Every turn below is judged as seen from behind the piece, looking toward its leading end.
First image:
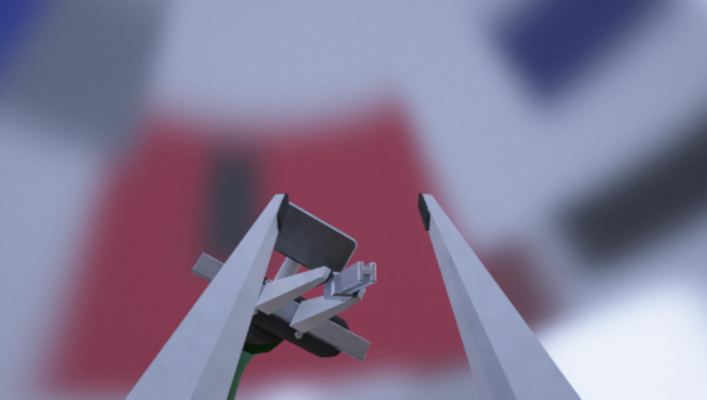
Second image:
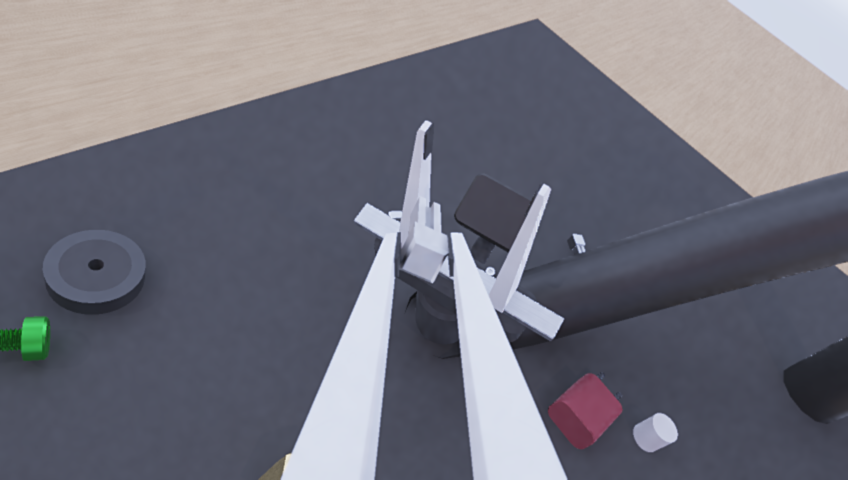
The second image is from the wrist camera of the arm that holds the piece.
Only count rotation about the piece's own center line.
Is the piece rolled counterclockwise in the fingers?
No
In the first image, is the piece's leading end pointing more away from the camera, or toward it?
Toward
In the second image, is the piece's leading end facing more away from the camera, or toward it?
Away
